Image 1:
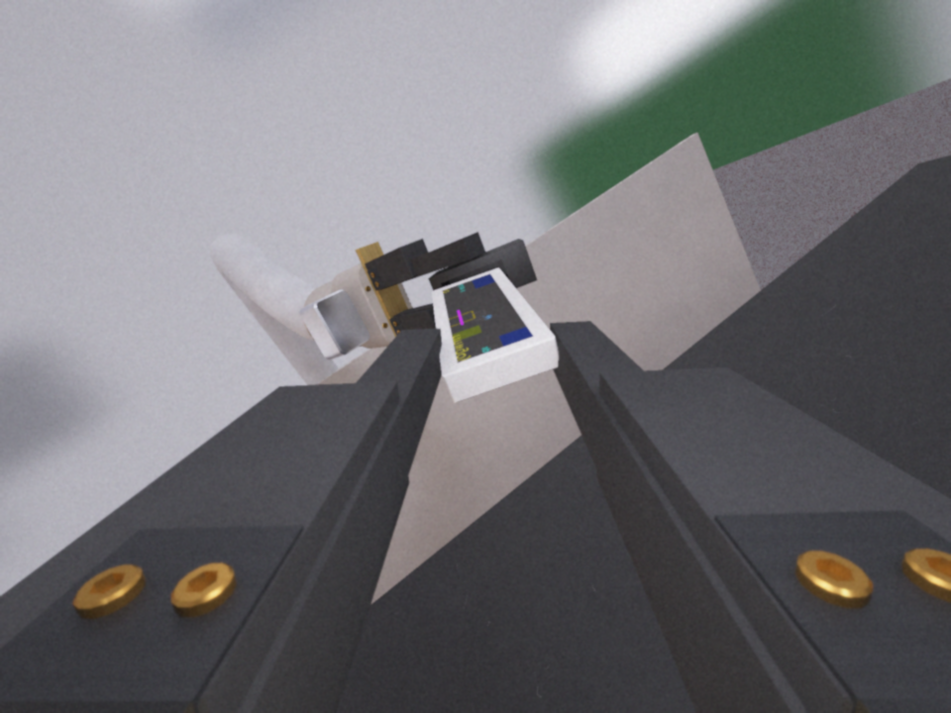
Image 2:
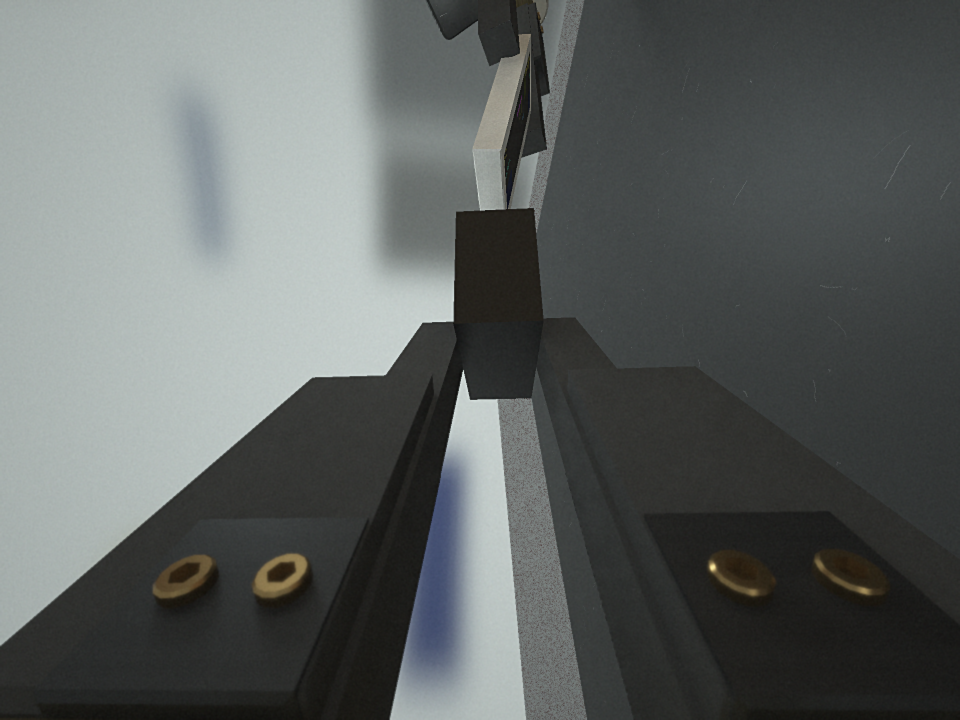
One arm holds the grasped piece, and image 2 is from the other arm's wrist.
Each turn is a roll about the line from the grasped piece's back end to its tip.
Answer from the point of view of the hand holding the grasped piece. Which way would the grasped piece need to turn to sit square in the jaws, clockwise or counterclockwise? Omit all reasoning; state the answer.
Clockwise
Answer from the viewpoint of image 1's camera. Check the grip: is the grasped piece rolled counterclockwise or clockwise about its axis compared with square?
Counterclockwise
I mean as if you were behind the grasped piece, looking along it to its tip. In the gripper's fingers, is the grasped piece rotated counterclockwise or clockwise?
Counterclockwise
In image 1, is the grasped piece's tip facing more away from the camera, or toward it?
Away
